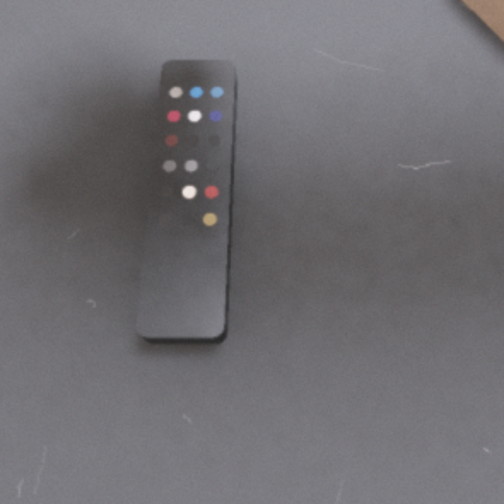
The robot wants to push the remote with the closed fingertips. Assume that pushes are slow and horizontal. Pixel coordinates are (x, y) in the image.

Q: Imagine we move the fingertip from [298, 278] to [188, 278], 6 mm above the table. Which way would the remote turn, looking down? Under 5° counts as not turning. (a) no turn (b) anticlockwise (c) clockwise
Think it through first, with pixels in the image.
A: In the image, it goes mostly left.
The center of mass is at [192, 192].
The push's line passes below the center of mass.
Pushing left, below the center of mass, turns it clockwise.
Answer: c
